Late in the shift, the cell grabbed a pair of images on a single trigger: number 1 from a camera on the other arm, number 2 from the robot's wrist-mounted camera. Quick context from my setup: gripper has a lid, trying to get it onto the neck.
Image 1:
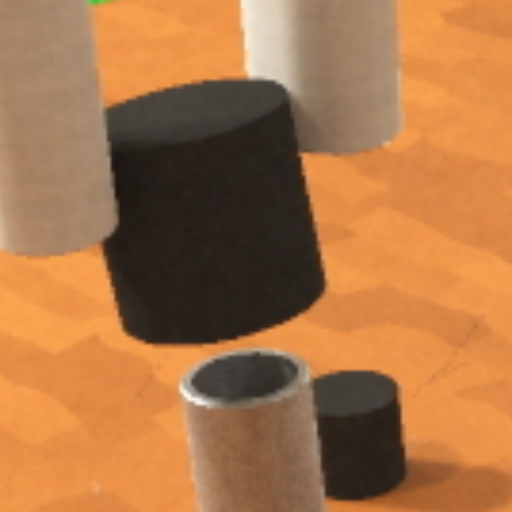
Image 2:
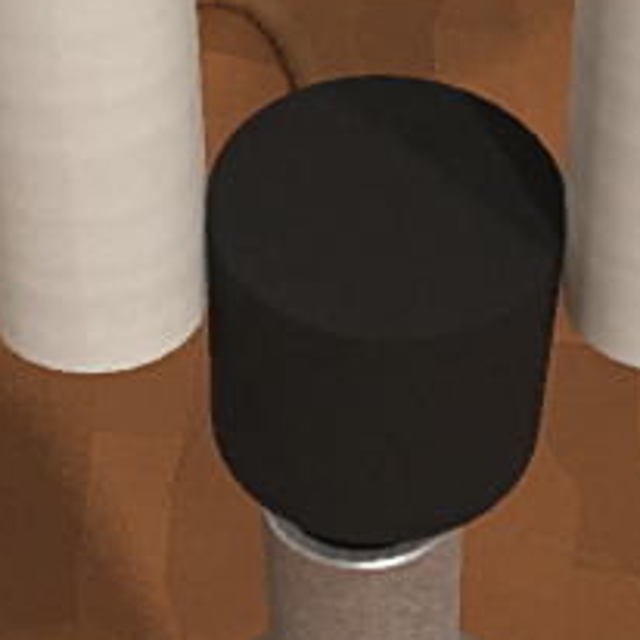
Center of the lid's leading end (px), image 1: (224, 306)
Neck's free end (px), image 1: (244, 375)
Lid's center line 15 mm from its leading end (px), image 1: (183, 126)
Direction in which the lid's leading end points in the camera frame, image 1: [0.18, 0.84, 0.52]
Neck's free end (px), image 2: (362, 489)
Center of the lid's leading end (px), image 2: (375, 413)
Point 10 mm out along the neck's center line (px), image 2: (361, 356)
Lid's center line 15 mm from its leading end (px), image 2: (386, 217)
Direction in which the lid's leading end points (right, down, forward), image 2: [-0.04, 0.63, 0.77]
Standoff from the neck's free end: 6.4 mm
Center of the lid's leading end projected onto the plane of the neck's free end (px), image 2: (375, 496)
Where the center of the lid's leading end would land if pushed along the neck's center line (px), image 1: (234, 376)

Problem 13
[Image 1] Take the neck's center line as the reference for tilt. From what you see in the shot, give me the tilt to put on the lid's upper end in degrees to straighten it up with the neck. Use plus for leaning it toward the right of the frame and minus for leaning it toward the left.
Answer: 5.0°

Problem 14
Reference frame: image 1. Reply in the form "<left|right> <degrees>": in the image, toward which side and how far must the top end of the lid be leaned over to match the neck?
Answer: right 5.0

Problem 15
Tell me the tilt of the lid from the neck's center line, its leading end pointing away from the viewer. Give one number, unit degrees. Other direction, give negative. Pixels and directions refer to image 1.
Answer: -4.5

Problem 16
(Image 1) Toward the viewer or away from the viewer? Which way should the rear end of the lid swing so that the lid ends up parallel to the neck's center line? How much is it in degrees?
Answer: Toward, 4.5°
